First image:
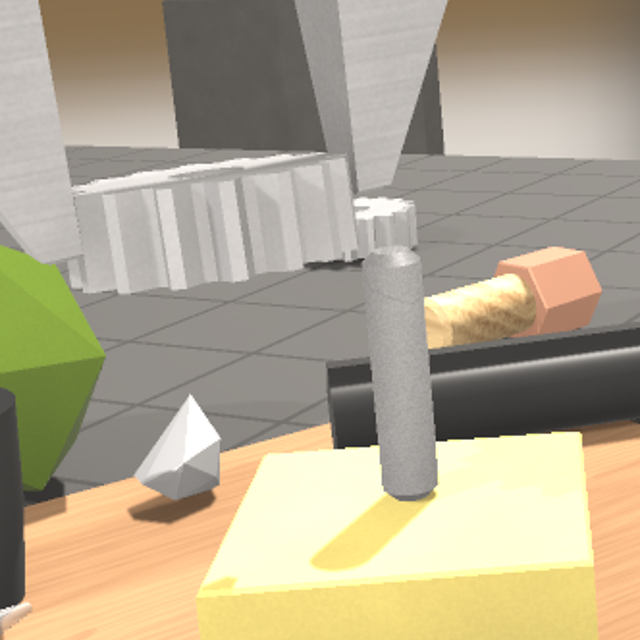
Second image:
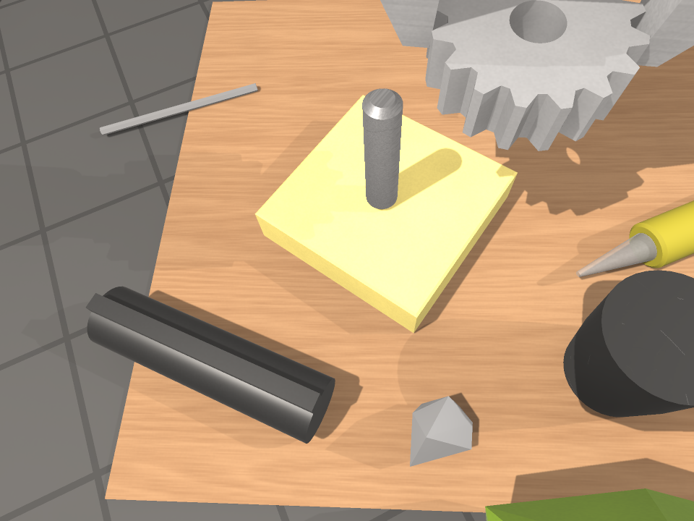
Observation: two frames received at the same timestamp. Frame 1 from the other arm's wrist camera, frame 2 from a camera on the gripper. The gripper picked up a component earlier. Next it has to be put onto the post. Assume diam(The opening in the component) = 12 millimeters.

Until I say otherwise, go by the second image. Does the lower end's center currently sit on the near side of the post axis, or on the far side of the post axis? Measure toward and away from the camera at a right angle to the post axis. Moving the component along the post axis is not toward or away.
far side

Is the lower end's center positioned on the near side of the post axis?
no
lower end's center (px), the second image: (519, 70)
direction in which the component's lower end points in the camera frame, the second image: [0.06, 0.36, 0.93]
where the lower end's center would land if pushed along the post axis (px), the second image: (515, 84)
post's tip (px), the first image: (390, 250)

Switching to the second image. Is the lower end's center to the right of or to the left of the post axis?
right
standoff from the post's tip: 4.4 mm

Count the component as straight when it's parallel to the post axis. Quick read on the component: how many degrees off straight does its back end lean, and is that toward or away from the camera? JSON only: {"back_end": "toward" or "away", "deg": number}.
{"back_end": "toward", "deg": 5}

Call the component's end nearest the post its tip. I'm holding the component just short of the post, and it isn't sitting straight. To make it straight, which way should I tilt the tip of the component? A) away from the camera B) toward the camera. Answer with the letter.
B
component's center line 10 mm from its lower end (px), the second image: (531, 39)
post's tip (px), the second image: (382, 98)
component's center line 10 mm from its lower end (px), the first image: (210, 202)
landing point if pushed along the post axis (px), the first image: (222, 289)
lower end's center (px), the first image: (219, 263)
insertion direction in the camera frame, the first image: [0.05, 0.98, 0.21]

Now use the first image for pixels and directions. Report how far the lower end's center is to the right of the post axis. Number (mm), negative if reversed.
-28.3
